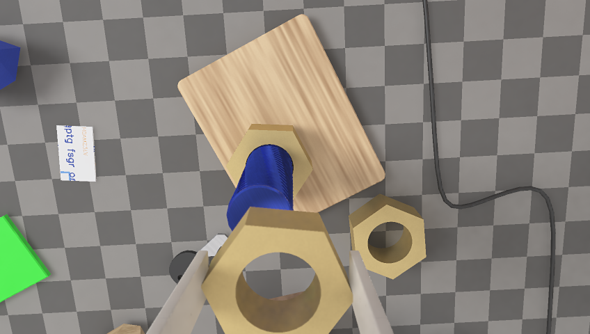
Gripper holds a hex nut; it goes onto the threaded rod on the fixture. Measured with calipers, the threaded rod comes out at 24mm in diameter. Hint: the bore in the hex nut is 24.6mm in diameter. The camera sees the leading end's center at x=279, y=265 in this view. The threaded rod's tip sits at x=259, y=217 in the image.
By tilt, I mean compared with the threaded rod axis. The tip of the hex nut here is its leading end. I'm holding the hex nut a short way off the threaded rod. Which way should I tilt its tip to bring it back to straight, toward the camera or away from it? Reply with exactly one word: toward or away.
toward
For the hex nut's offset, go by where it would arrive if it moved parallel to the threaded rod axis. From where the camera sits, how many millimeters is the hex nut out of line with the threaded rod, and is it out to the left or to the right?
8.6 mm, to the right
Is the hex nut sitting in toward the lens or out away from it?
out
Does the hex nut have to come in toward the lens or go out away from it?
in
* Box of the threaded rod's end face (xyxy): [229, 187, 290, 245]
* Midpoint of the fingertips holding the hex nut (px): x=278, y=271
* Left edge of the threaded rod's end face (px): x=229, y=213
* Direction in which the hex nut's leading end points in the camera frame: [-0.02, -0.17, 0.99]
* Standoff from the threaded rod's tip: 14.2 mm
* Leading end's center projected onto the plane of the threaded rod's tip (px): x=280, y=248
